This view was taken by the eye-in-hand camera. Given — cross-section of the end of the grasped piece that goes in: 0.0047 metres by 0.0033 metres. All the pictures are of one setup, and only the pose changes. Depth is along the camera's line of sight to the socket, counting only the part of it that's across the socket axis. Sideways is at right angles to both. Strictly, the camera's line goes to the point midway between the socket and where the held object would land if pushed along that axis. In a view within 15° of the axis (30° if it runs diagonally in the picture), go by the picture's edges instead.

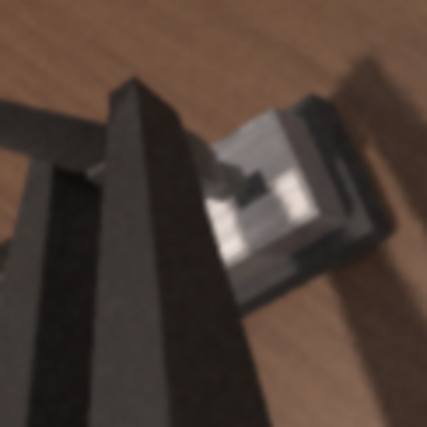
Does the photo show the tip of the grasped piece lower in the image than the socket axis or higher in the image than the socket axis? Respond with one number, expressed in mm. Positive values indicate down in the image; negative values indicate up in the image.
0.0

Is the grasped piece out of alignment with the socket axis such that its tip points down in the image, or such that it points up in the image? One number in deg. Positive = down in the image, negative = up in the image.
0

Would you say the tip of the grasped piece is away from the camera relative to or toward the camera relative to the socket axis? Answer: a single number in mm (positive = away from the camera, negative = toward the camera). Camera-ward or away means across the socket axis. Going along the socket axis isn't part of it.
0.0
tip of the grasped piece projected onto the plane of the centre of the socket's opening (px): (249, 189)
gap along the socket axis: 4.7 mm

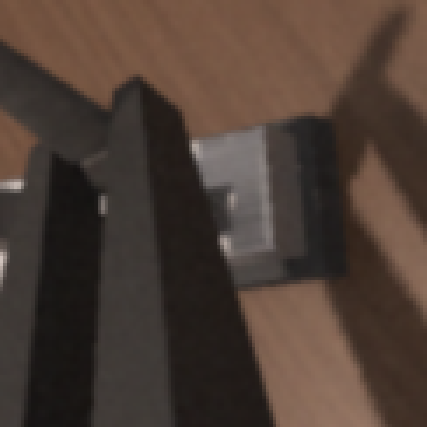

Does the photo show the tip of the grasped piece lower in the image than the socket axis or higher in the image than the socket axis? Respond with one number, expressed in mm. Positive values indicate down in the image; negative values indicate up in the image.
3.6

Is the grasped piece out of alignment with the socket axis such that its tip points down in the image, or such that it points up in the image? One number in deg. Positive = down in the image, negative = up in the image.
13

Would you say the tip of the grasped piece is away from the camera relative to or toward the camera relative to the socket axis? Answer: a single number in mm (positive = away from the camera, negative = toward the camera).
-1.1
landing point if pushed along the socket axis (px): (218, 226)
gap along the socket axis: 0.8 mm

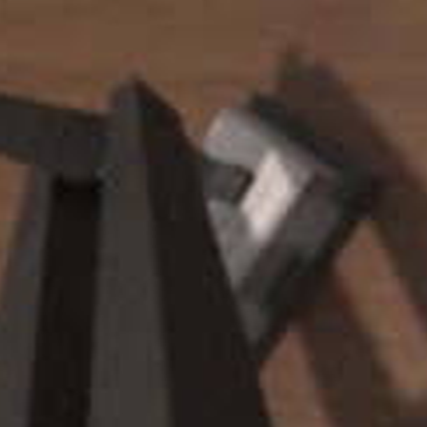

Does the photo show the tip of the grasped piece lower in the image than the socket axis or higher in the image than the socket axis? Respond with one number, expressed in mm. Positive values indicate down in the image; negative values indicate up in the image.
0.0

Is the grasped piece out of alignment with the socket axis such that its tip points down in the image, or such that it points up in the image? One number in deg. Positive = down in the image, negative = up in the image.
0

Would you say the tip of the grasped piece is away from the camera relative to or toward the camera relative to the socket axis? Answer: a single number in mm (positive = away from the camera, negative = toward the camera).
0.0
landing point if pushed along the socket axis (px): (238, 185)
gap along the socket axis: 2.1 mm

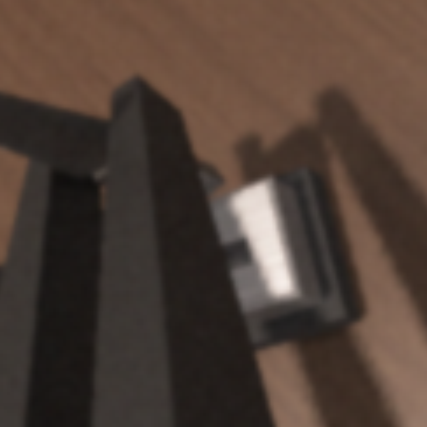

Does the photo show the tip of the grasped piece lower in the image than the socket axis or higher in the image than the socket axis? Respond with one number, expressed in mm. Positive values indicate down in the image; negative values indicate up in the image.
-7.8

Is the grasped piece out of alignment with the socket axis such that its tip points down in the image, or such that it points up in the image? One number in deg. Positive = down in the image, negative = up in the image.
-4

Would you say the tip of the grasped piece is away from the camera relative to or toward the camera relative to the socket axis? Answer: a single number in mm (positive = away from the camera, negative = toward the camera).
6.6
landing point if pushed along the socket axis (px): (216, 187)
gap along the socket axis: 2.9 mm

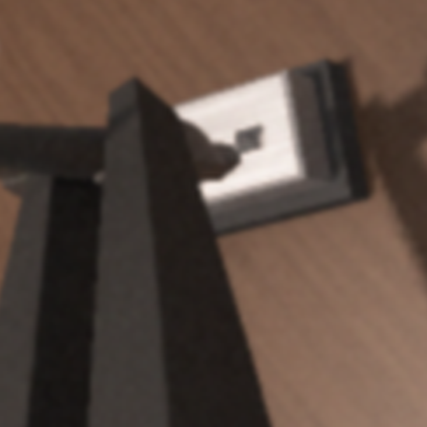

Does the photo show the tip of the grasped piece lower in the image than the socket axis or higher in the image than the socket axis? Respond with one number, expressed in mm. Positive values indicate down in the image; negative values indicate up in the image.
4.1

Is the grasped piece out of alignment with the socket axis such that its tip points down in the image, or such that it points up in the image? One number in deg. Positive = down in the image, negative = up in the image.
-4

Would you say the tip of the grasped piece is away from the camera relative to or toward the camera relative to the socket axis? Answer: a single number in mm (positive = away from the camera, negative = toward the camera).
-9.8
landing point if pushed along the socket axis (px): (298, 177)
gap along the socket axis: 21.8 mm

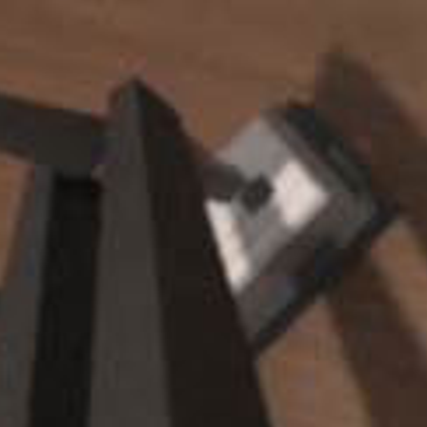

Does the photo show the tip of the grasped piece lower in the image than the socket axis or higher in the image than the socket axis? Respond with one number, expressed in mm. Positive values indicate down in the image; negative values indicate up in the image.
-0.3

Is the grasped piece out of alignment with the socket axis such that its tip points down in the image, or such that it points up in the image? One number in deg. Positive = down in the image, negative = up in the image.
0

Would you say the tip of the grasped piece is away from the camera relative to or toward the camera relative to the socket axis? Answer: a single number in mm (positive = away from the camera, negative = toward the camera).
-0.1
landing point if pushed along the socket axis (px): (258, 192)
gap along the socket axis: 7.0 mm

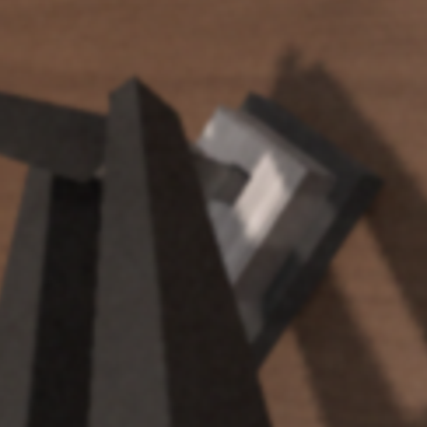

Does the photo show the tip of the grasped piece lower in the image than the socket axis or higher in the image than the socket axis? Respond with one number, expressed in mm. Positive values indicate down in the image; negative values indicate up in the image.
0.1

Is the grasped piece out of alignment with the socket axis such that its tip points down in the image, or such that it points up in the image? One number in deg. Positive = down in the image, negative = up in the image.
0

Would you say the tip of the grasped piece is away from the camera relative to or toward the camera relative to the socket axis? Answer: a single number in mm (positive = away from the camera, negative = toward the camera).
0.0
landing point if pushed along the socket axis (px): (233, 185)
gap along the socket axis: 0.2 mm

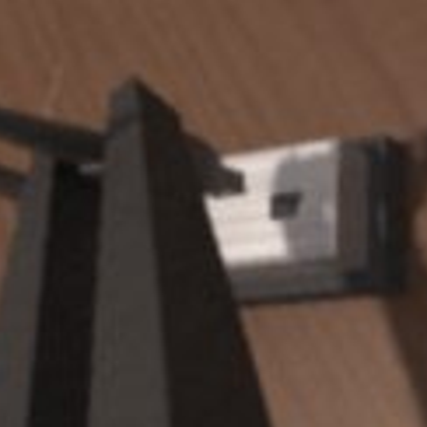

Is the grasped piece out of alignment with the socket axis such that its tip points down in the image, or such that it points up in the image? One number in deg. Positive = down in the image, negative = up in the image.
-4

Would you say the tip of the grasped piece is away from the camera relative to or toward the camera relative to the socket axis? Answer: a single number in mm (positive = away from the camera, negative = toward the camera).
1.4
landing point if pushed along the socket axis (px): (277, 205)
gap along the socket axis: 11.9 mm
